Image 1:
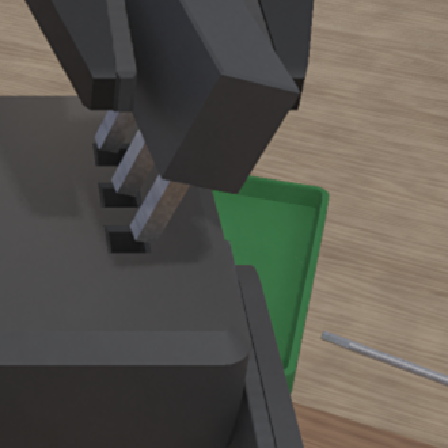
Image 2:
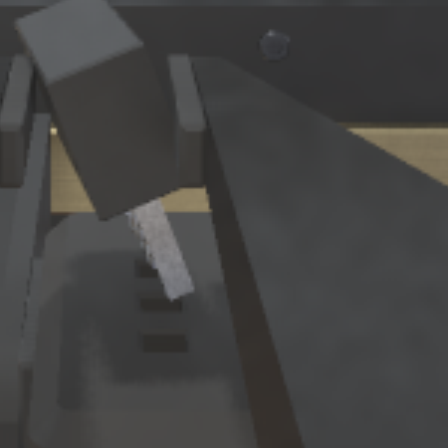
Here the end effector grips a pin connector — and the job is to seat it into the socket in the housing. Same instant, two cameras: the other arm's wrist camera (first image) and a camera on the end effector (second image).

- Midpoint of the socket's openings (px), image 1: (120, 194)
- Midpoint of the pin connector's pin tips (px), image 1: (123, 188)
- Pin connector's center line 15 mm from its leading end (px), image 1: (182, 82)
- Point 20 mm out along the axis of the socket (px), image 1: (134, 46)
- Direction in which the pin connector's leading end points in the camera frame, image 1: [-0.35, 0.76, 0.55]
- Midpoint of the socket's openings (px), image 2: (161, 301)
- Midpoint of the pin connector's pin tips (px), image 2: (162, 259)
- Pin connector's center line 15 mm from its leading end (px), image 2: (106, 117)
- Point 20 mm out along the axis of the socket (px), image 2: (163, 96)
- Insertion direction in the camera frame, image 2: [0.00, 0.98, 0.20]
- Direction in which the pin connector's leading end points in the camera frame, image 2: [0.35, 0.91, 0.21]
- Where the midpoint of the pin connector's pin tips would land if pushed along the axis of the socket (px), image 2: (161, 289)
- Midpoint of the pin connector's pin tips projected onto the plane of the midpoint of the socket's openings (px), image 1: (121, 209)
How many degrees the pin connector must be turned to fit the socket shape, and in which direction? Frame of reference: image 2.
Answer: 10° clockwise
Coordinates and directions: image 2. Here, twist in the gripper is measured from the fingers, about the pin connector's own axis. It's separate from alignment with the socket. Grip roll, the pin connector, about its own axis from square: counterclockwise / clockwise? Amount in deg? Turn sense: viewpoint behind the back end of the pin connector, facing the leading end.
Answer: 10 deg counterclockwise
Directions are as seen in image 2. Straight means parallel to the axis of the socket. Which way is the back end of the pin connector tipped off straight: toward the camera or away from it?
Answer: The back end is tipped toward the camera.
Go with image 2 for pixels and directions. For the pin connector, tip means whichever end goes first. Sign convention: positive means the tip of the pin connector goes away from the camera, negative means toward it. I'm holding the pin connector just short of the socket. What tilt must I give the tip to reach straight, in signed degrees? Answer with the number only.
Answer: -2
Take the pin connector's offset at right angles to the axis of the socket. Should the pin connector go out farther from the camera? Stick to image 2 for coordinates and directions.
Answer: No
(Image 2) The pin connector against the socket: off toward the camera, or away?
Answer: away
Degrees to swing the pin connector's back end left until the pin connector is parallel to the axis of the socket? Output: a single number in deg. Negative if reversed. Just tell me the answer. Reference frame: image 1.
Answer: 20
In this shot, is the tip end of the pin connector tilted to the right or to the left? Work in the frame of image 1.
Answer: It's tilted to the left.
